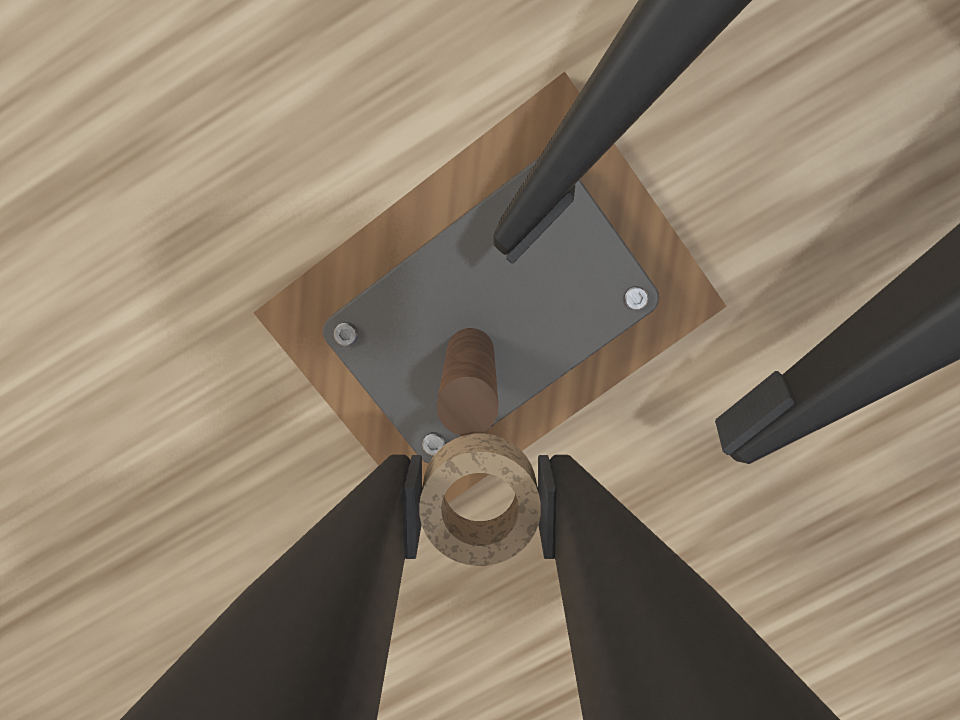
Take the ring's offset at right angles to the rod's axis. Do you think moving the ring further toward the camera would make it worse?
No

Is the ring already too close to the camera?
No

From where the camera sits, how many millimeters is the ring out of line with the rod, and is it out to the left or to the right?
3 mm, to the right

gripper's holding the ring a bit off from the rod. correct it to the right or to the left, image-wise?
to the left

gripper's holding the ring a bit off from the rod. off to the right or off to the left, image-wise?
to the right
